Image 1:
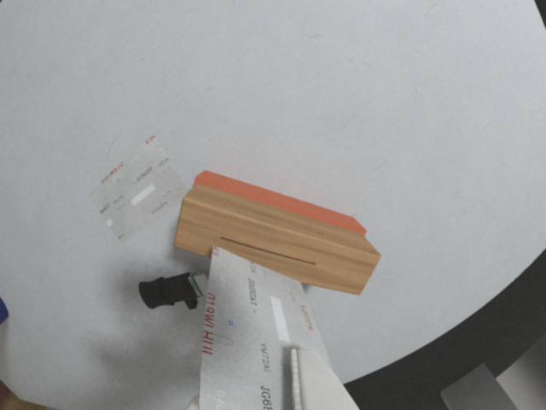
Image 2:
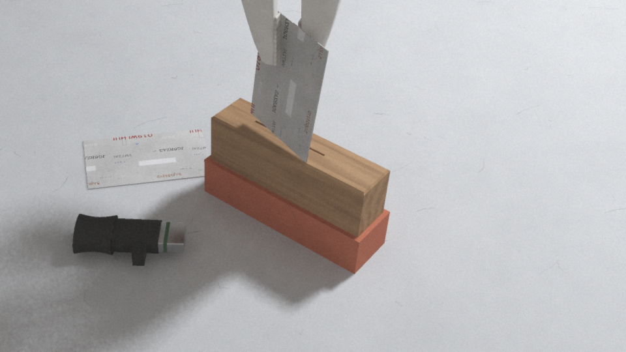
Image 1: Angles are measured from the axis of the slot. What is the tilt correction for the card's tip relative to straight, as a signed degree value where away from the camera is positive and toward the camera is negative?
+4.4°

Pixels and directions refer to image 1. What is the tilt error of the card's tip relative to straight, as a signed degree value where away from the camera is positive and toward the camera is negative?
-4.4°

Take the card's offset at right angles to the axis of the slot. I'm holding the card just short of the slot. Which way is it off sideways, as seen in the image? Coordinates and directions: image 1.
Left.

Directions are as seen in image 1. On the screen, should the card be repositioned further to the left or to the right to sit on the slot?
It should be repositioned further to the right.

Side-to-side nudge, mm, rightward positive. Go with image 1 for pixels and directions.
5.5 mm

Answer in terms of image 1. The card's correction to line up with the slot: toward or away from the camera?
Toward

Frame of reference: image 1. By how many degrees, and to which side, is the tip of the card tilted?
5.4° to the left

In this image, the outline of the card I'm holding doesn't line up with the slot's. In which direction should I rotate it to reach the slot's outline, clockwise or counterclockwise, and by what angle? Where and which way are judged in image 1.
Counterclockwise, 12.4°.

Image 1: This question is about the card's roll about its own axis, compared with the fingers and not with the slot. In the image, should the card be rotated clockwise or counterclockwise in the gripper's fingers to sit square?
counterclockwise
